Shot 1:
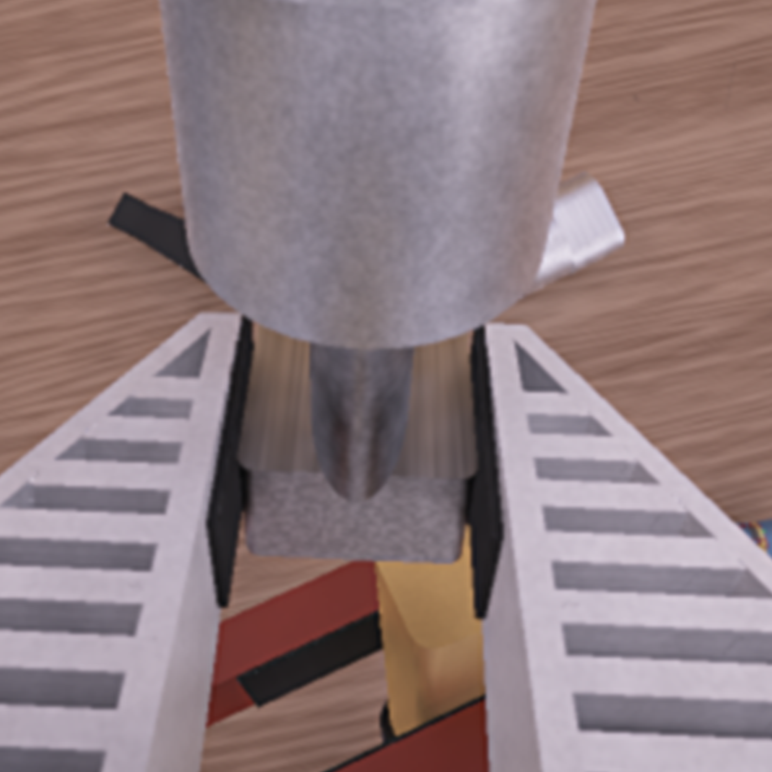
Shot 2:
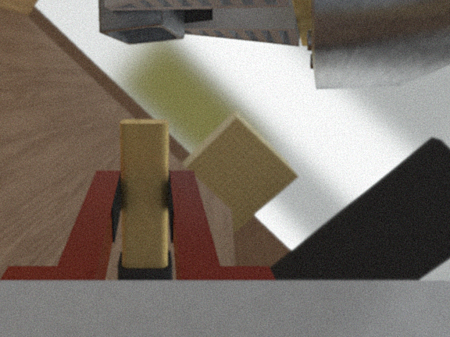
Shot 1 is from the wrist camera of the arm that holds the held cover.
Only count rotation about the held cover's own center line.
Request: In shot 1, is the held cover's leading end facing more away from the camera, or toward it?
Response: away
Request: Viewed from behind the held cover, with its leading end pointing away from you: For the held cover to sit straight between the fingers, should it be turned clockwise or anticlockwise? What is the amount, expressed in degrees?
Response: 0°
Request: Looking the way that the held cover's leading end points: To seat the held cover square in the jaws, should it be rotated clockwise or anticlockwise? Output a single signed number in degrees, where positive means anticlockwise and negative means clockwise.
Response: 0
